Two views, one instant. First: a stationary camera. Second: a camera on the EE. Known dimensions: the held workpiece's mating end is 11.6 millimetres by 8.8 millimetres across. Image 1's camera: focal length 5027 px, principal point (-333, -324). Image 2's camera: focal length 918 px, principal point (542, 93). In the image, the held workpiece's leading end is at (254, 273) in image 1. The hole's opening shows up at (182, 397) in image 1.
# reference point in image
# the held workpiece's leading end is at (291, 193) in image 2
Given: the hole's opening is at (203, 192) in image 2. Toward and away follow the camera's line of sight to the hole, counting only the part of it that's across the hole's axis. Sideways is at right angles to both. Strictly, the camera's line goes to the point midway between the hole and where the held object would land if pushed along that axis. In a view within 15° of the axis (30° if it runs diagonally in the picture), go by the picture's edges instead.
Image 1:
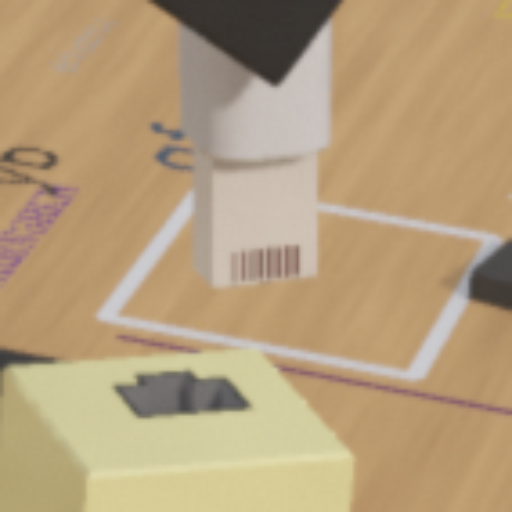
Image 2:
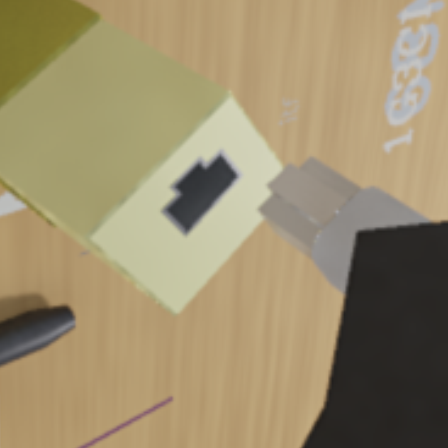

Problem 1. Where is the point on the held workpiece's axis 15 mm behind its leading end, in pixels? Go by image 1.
(254, 139)
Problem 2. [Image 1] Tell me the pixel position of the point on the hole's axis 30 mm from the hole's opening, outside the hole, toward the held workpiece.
(203, 136)
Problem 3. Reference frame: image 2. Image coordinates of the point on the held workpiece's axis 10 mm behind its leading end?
(332, 221)
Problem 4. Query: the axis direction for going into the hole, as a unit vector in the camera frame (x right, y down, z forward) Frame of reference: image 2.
[-0.81, -0.37, 0.46]
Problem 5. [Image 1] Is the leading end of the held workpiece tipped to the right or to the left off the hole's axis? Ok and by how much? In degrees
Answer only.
4° right
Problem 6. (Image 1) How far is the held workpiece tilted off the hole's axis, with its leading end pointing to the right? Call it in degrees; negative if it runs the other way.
4
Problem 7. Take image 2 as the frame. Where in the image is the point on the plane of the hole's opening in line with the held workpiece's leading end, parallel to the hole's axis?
(234, 158)
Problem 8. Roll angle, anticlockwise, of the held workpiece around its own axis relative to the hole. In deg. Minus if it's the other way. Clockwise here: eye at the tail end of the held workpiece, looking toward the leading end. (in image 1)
-1
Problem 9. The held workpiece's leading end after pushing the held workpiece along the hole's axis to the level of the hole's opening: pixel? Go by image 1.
(244, 391)
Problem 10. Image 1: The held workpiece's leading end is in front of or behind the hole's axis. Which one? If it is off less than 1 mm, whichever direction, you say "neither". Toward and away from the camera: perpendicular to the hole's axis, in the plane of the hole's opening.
Behind
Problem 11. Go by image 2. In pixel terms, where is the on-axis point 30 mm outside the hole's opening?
(335, 278)
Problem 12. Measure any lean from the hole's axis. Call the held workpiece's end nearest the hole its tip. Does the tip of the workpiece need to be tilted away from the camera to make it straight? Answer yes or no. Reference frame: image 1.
yes
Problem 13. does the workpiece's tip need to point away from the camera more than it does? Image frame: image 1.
yes
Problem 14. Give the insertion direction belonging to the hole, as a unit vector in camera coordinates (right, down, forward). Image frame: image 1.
[-0.04, 0.96, 0.29]
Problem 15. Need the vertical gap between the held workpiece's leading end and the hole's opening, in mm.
14
